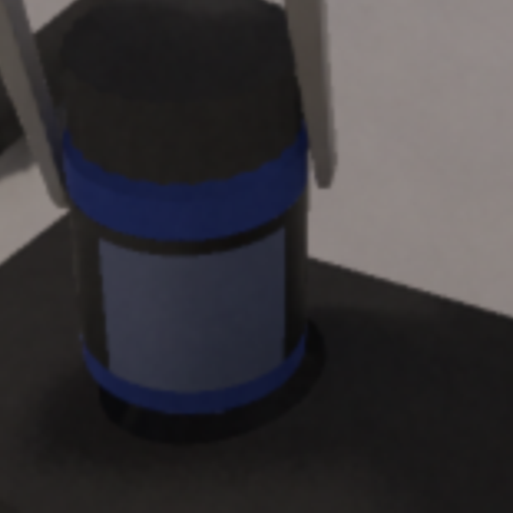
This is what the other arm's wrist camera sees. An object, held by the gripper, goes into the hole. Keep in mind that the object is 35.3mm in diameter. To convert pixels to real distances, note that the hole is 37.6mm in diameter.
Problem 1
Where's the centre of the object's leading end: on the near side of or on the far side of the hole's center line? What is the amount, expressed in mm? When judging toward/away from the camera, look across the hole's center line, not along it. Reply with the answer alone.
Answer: 0.8 mm to the near side
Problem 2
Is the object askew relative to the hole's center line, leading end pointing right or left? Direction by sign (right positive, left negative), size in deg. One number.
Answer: -10
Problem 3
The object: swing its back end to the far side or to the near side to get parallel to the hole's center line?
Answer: far side
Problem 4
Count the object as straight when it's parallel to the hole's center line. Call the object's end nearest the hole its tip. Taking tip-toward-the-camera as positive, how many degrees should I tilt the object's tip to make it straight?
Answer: 3 degrees
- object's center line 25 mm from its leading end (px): x=189, y=217
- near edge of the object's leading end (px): x=208, y=413
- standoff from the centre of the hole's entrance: 4.6 mm
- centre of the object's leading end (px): x=194, y=351
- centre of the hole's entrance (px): x=210, y=368
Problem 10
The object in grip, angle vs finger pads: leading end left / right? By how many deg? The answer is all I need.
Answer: 10° left
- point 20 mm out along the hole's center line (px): x=185, y=265
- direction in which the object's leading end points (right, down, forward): [0.05, 0.70, 0.71]
